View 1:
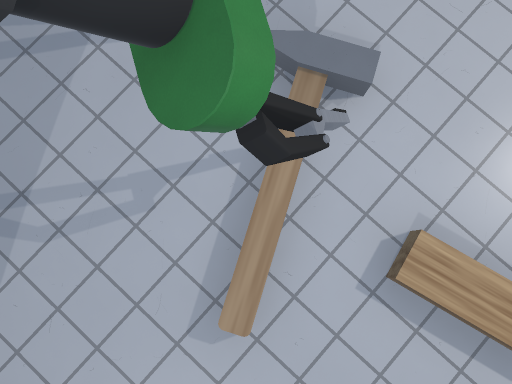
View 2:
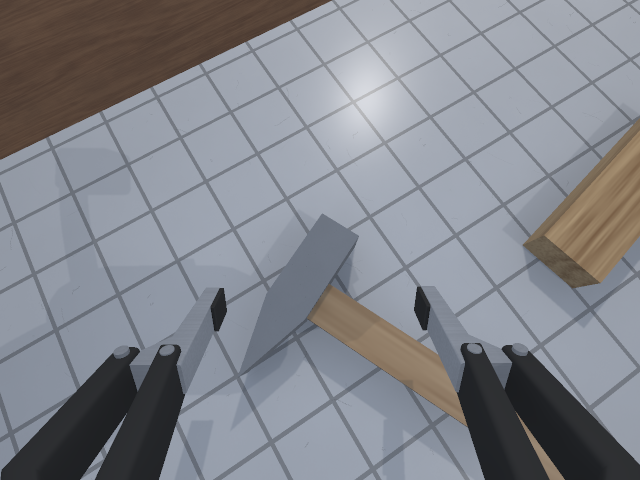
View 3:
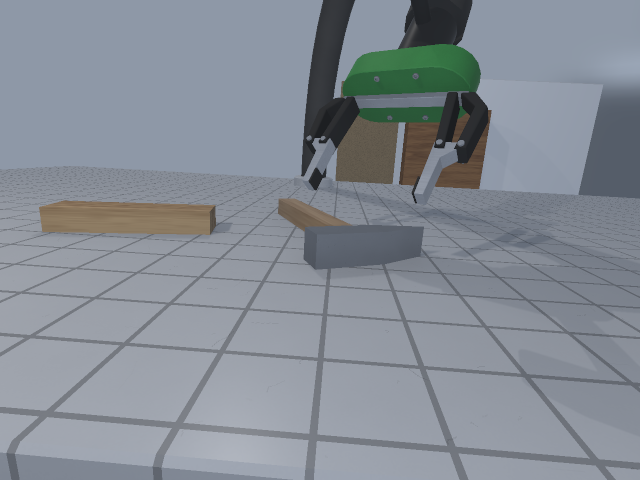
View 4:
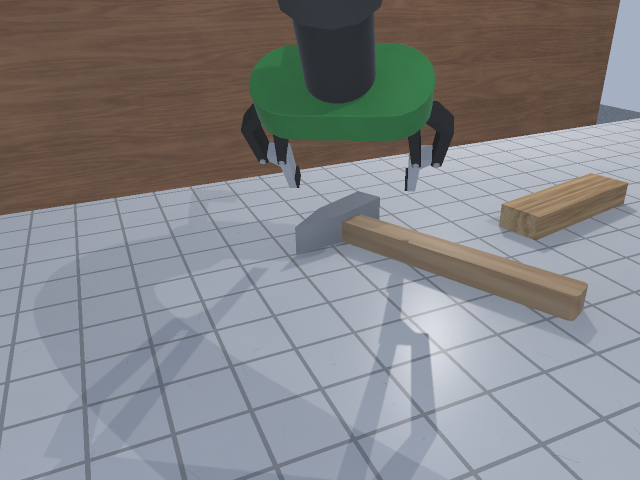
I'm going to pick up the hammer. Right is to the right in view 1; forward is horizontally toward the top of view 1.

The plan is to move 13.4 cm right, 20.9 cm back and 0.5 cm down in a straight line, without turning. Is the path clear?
Yes.
